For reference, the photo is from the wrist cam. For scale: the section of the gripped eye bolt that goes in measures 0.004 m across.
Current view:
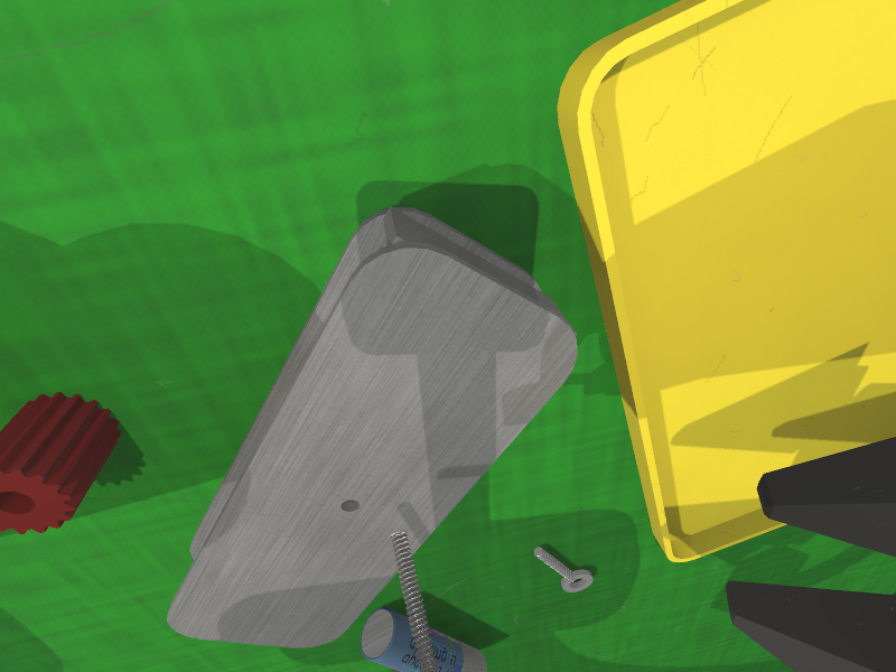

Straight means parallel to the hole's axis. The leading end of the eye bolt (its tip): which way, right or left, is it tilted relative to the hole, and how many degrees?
Left, 9.6°
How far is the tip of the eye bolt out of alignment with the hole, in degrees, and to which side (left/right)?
9.6 degrees, left
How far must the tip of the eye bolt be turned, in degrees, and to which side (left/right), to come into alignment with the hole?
9.6 degrees, right
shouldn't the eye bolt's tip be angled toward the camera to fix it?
no
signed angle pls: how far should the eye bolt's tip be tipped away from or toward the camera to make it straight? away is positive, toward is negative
+20.4°
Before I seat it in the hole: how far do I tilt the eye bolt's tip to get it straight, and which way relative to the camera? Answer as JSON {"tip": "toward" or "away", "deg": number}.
{"tip": "away", "deg": 20.4}
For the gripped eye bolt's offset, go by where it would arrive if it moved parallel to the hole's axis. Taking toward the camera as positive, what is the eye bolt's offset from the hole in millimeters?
4.7 mm
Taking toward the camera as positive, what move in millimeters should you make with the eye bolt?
-4.7 mm
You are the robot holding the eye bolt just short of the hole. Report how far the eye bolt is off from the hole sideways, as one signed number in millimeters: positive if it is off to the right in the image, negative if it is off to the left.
+10.8 mm
